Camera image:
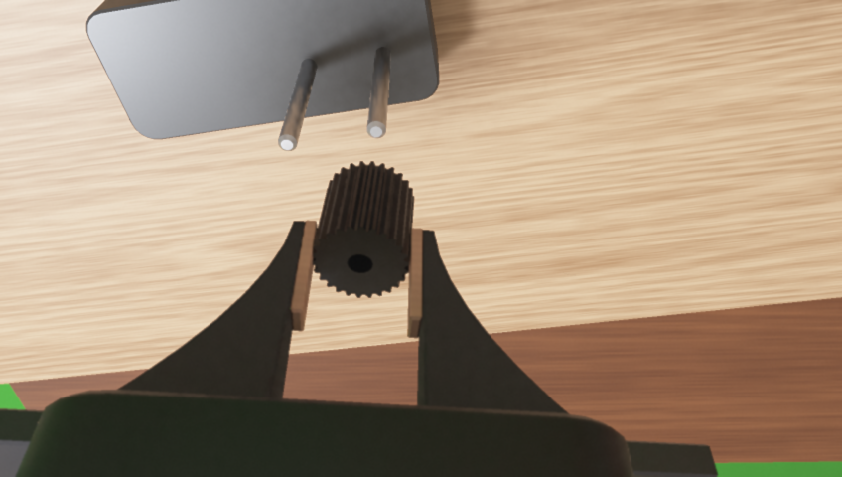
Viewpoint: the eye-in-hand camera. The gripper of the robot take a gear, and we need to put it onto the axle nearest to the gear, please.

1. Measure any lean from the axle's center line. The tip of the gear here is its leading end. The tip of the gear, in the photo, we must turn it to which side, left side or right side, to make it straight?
left
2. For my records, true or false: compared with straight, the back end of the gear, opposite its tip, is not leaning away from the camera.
False
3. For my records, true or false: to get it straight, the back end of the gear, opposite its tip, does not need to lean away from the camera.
True
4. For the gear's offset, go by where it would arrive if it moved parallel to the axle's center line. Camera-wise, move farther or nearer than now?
Nearer
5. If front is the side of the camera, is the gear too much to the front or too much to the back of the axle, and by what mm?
Too much to the back, 2.4 mm.
